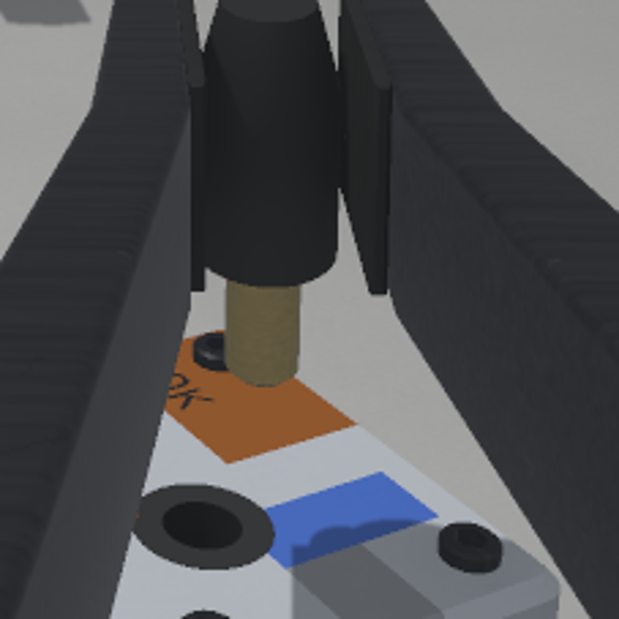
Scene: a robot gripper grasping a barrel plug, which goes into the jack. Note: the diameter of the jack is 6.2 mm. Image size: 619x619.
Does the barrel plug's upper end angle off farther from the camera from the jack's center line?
No
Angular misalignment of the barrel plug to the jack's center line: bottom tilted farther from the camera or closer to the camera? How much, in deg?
Farther, 7 degrees
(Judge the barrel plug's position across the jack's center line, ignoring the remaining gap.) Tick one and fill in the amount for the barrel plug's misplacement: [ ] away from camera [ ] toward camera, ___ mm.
Toward camera, 1 mm
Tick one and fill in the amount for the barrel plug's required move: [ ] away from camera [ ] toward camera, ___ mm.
Away from camera, 1 mm
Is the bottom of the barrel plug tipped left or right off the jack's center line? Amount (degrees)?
Right, 2 degrees
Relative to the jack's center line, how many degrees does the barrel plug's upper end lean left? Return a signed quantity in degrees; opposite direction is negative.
2
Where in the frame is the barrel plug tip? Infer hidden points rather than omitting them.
[261, 371]
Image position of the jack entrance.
[202, 525]
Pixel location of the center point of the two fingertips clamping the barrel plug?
[263, 78]
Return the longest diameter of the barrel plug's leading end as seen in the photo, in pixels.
52 px
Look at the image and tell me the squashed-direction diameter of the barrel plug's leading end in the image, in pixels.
31 px
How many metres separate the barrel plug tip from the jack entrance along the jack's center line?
0.014 m
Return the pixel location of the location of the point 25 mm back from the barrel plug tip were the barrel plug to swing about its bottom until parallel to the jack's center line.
[277, 61]
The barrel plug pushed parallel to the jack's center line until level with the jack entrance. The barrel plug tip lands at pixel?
[253, 540]
